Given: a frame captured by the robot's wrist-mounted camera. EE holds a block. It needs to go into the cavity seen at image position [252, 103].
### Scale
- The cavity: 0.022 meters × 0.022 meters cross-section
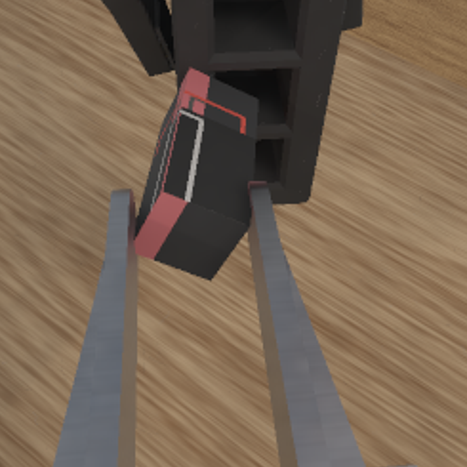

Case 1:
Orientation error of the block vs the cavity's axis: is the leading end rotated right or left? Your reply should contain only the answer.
right

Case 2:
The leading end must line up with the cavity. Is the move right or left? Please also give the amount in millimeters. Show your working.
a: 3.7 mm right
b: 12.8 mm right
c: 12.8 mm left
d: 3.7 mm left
Leading end at (209, 111), cavity at (252, 103)
Gap along the axis ≈ 3.5 mm
Pushed straight in, it lands at (208, 103)
Its miss has a component of 44.1 px left
Scale that way ≈ 3.44 px/mm
Offset = 44.1 / 3.44 = 12.8 mm
Answer: b

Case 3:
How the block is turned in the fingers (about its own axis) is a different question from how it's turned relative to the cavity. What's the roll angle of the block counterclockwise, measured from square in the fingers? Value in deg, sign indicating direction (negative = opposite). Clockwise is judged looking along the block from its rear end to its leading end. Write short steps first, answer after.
Across its leading end, its midline runs from (175, 96) to (241, 126)
Square in the fingers, that would run from (172, 110) to (245, 113)
So it's rolled about 26° clockwise
Answer: -26

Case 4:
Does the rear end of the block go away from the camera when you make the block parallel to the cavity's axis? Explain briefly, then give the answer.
Leading end at (209, 111)
50 mm back along its center line: (188, 234)
If it were straight, that would be at (223, 259)
The difference has a component of 24.0 px toward the camera
At about 2.39 px/mm, that's 24.0 / 2.39 = 10.0 mm
Its rear end leans asin(10.0 / 50) = 12° that way, so its leading end points away from the camera
Answer: yes

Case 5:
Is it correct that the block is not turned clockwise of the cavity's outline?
No

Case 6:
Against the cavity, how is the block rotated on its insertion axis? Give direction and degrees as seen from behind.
Clockwise 25°

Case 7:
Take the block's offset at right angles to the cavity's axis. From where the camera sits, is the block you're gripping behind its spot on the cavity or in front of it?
In front

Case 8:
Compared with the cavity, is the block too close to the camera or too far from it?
Too close

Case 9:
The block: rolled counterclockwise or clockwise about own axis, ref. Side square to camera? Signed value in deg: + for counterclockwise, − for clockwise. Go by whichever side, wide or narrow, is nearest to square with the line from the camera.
-16

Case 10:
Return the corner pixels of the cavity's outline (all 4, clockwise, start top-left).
(215, 75), (293, 72), (286, 128), (215, 132)

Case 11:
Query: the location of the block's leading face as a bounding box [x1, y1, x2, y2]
[161, 67, 258, 151]

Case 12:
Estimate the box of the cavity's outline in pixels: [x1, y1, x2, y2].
[215, 72, 293, 132]

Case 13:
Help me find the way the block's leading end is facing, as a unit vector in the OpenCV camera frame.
[0.05, -0.68, 0.73]
